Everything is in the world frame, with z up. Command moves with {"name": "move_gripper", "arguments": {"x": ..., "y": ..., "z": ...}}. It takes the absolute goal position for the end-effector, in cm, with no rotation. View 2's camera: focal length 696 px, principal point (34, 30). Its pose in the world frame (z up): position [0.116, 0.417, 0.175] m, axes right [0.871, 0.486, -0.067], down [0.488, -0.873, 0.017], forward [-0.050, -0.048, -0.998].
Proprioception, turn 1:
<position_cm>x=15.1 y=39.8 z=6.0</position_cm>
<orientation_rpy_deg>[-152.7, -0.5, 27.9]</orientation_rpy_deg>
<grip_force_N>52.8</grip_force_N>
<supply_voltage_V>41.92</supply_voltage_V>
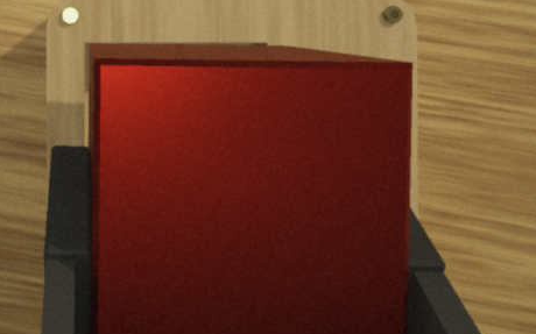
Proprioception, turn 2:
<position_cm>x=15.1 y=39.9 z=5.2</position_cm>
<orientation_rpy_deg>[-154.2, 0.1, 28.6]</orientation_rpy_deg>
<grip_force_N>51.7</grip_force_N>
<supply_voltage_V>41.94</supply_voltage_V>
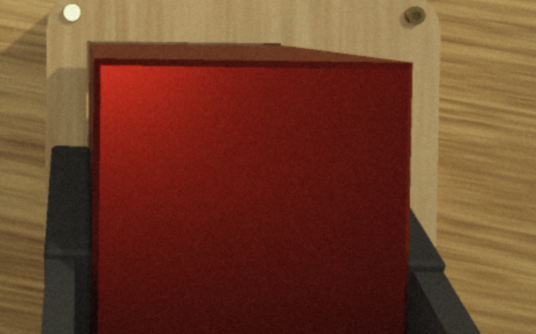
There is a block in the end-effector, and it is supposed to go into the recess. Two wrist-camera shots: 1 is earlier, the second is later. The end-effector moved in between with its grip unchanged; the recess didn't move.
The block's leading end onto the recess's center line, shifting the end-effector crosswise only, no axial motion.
{"name": "move_gripper", "arguments": {"x": 15.1, "y": 39.9, "z": 5.2}}
